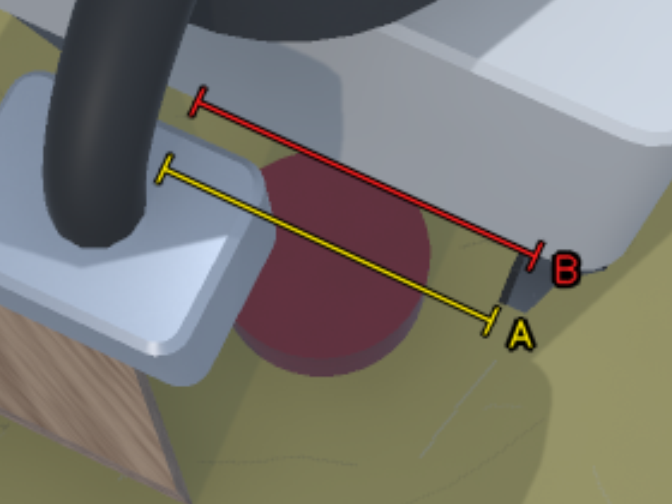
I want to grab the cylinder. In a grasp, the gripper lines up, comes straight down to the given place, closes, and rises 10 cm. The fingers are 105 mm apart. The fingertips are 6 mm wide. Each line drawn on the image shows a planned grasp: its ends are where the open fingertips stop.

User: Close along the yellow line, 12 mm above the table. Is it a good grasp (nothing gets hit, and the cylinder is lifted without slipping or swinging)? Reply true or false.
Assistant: true
